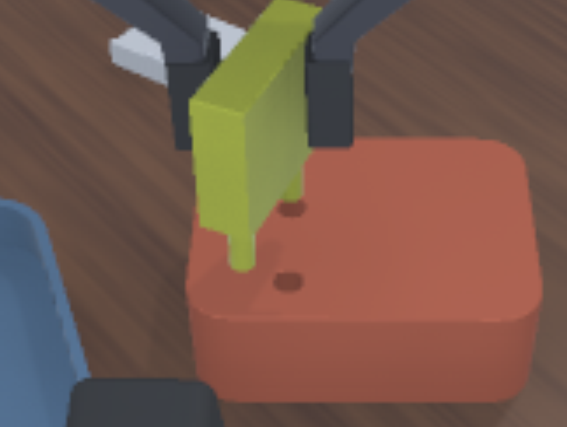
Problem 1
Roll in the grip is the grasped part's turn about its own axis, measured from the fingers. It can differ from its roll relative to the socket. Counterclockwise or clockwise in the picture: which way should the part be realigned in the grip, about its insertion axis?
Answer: counterclockwise

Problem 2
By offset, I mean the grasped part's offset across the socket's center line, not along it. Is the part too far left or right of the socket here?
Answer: left

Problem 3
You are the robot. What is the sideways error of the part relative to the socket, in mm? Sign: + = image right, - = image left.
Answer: -4.7 mm

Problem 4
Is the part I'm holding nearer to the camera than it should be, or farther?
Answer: It's nearer than it should be.

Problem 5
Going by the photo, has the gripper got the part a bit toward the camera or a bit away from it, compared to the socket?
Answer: A bit toward the camera, 5.9 mm.

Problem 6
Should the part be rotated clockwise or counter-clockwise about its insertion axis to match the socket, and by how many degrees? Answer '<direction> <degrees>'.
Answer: counter-clockwise 23

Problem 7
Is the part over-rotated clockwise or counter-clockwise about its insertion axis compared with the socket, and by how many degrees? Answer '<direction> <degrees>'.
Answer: clockwise 23

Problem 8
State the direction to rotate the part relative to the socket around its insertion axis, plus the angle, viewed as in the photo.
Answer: counterclockwise, 23°
